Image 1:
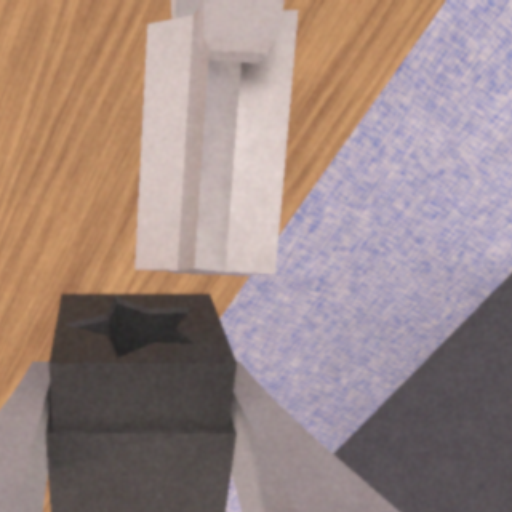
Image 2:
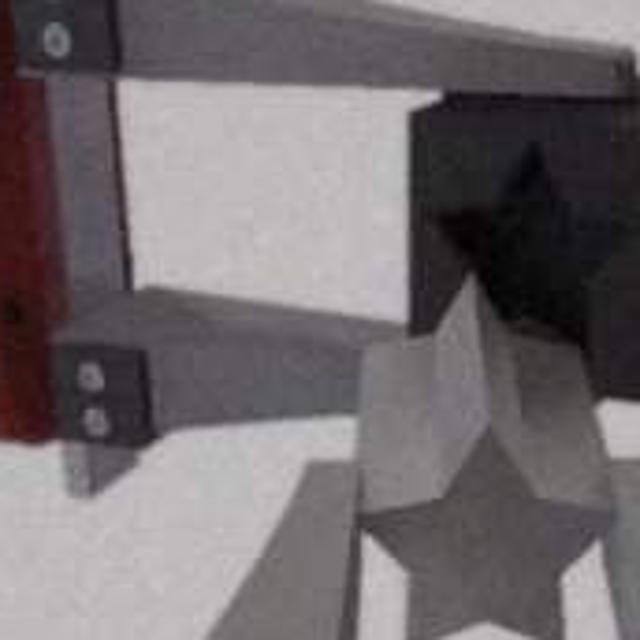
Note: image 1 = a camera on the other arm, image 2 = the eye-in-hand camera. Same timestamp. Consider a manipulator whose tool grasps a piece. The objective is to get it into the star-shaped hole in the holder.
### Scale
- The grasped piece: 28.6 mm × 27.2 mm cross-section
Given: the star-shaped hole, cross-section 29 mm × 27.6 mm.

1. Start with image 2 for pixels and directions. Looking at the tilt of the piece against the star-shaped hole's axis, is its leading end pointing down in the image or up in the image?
Up
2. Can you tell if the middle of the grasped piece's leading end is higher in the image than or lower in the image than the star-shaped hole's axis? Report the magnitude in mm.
Lower, 13.7 mm
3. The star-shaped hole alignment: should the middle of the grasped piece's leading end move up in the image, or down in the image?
Up
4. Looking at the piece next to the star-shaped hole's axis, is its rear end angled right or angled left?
Right
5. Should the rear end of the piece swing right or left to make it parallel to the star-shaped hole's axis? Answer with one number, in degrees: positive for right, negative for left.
-22.3
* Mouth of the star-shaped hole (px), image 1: x=139, y=324
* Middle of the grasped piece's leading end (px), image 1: x=205, y=272
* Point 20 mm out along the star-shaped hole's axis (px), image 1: x=141, y=238
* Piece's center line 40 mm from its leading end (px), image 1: x=219, y=71
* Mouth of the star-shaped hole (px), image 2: x=528, y=259
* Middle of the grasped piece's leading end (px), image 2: x=470, y=379
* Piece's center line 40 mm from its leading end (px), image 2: x=483, y=518
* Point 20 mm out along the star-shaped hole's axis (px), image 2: x=480, y=296
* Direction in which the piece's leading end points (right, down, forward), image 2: [-0.01, -0.45, 0.89]
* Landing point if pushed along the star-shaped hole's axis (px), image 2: x=503, y=350
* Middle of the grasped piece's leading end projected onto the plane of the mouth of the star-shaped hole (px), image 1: x=200, y=330
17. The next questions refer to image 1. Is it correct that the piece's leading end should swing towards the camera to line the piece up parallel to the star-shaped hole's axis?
No
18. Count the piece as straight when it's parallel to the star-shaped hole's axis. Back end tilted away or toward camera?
away
